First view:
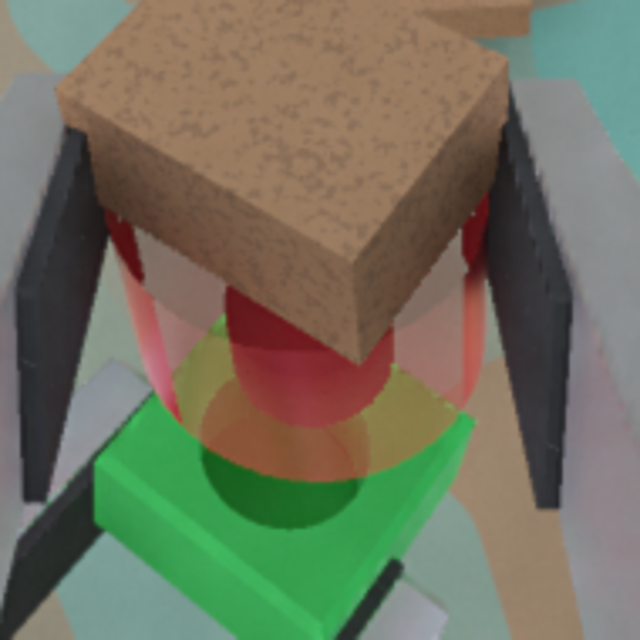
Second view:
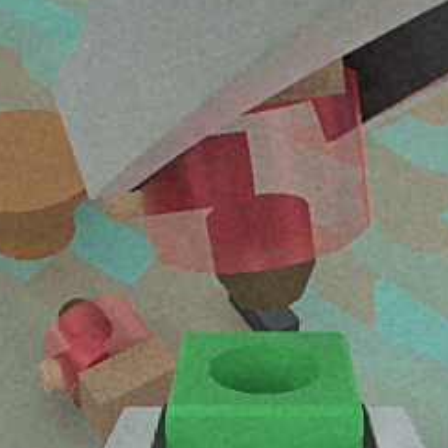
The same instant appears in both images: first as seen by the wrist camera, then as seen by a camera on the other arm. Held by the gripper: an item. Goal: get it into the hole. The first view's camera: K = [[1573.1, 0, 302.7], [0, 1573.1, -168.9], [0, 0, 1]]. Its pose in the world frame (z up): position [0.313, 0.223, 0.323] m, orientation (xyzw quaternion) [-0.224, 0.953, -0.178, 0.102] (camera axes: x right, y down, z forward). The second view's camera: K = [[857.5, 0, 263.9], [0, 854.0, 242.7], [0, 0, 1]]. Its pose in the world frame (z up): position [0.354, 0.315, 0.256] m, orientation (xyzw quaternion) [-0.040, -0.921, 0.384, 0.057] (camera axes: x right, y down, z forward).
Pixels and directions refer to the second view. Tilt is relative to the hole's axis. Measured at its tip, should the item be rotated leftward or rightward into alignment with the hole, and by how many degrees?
Leftward, 8.0°
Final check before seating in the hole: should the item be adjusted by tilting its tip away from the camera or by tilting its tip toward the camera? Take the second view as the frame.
It should be adjusted by tilting its tip 4.8° toward the camera.
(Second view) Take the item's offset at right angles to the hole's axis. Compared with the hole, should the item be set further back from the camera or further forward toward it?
Further forward
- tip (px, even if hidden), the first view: (316, 376)
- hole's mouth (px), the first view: (285, 442)
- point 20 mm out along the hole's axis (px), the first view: (303, 350)
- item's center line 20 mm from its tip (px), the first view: (304, 270)
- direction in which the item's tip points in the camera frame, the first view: [0.07, 0.74, 0.67]
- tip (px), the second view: (269, 294)
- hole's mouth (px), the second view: (264, 367)
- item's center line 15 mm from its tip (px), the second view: (257, 210)
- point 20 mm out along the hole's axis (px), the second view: (264, 254)
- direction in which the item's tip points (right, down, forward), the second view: [0.14, 0.91, 0.38]
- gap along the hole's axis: 12 mm
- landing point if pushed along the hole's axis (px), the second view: (269, 361)
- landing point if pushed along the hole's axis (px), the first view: (305, 430)
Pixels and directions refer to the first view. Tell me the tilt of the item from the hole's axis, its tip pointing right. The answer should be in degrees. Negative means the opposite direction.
9.2
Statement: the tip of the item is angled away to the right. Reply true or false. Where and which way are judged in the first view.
true
